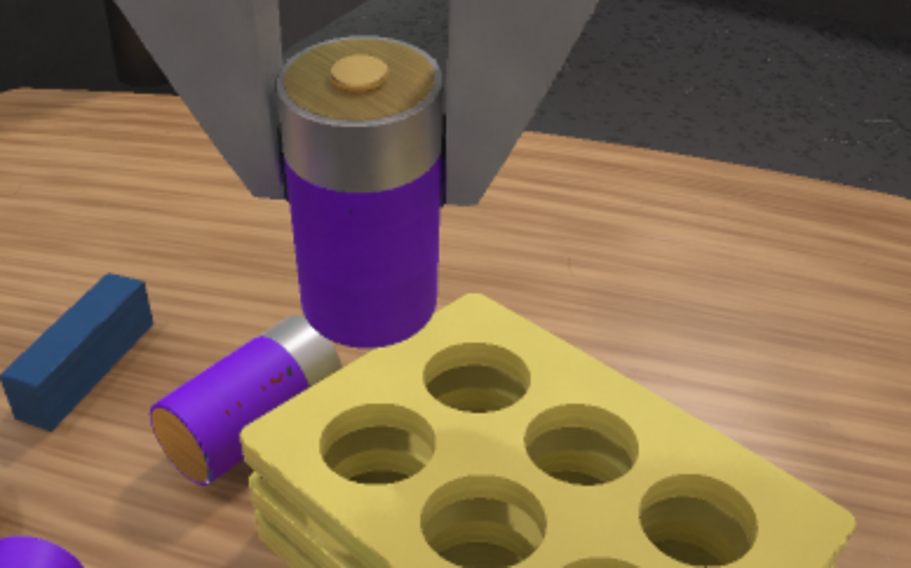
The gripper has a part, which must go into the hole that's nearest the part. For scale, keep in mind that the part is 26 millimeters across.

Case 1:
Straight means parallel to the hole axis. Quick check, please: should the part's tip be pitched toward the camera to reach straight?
Yes
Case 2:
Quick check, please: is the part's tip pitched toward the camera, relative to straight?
No
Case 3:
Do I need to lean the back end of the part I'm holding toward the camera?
No.
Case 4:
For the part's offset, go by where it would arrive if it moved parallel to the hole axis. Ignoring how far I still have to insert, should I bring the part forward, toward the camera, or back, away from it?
I should bring it back.
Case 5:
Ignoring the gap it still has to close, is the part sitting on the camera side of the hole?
Yes
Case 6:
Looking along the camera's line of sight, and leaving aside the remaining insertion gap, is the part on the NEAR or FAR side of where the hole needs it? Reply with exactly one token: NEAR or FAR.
NEAR
